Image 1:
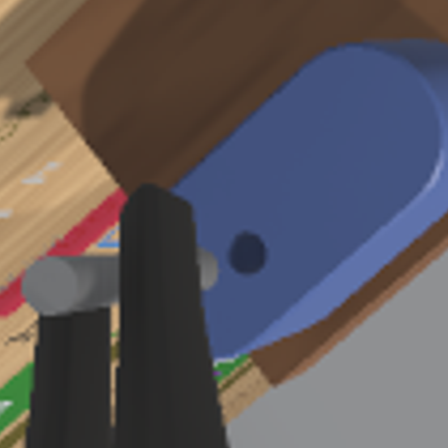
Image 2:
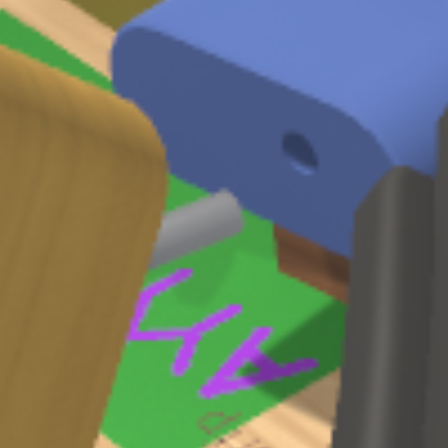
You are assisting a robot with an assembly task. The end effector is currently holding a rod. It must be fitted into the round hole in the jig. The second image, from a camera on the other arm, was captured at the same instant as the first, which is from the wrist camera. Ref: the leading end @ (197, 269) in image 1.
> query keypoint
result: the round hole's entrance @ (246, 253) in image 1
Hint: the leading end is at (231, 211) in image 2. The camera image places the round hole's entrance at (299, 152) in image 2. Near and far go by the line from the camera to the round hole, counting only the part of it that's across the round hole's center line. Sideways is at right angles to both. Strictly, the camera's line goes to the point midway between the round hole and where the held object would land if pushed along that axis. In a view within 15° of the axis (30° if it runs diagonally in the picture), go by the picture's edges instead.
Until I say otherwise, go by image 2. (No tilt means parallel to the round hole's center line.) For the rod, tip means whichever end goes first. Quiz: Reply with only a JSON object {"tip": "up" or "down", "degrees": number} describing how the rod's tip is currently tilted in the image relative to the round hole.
{"tip": "down", "degrees": 12}

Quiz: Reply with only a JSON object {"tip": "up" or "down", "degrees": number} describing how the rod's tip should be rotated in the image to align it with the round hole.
{"tip": "up", "degrees": 12}

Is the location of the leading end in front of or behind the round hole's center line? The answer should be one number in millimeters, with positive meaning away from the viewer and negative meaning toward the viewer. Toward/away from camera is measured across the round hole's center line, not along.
-0.6

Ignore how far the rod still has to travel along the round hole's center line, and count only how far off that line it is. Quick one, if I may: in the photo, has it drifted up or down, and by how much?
Down, 0.9 mm

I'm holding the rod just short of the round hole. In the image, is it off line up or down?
down
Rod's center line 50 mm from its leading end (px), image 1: (72, 283)
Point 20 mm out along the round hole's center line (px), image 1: (168, 276)
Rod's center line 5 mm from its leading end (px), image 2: (186, 230)
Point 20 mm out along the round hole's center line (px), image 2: (153, 253)
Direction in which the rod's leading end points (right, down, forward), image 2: [0.80, -0.26, 0.54]
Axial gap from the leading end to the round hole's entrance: 10.7 mm
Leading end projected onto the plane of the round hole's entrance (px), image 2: (307, 158)
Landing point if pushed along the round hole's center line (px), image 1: (237, 257)

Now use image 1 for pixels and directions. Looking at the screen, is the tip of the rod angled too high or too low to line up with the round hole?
Too low

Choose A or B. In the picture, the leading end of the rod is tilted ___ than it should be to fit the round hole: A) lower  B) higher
A
